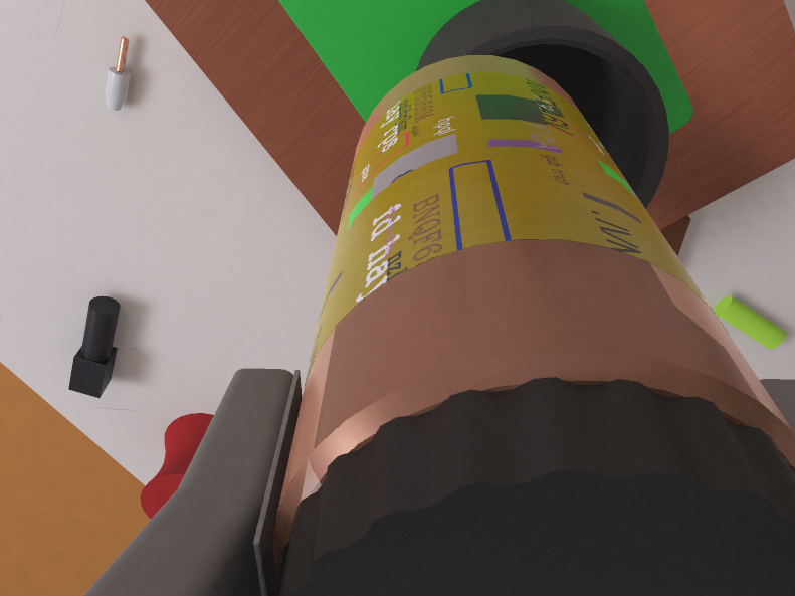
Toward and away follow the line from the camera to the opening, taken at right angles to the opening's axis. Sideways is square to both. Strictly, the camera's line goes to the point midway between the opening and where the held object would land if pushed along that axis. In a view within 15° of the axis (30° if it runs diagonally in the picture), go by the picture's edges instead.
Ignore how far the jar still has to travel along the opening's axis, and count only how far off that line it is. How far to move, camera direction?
16.0 mm away from the camera.

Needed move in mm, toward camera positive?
-16.0 mm

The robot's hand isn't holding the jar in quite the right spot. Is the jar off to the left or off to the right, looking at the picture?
It's off to the left.
